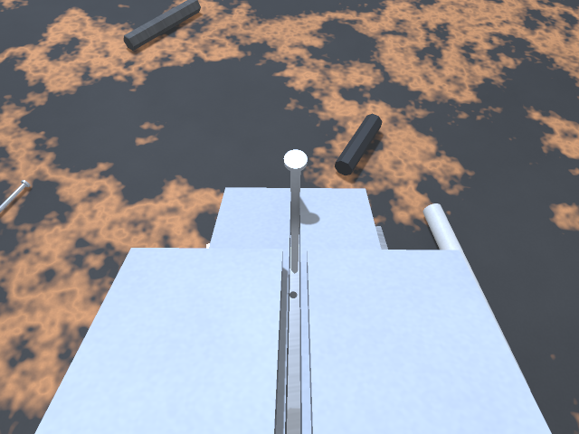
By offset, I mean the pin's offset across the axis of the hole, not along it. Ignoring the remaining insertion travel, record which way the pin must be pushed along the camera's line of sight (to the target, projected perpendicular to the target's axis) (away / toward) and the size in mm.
Away, 0.7 mm
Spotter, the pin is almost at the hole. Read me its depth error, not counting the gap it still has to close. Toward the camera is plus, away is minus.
+0.7 mm
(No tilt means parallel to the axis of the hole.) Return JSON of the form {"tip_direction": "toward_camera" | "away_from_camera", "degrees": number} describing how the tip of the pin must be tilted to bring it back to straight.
{"tip_direction": "toward_camera", "degrees": 5}
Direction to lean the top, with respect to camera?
Away from the camera.
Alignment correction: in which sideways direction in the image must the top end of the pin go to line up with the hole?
Right
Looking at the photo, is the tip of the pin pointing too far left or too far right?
It's pointing too far right.
